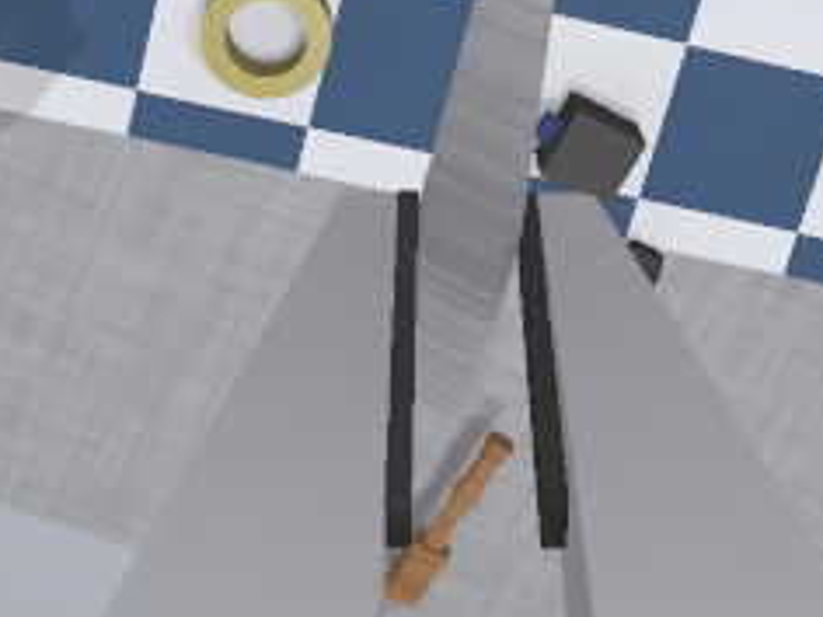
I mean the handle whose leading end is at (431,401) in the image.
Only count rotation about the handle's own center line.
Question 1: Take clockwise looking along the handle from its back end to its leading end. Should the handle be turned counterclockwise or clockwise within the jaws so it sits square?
counterclockwise

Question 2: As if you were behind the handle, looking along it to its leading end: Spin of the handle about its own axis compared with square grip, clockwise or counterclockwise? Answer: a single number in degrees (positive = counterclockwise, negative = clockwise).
-27

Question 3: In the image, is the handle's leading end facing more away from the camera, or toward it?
away

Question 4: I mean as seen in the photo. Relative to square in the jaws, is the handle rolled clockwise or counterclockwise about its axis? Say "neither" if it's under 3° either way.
clockwise
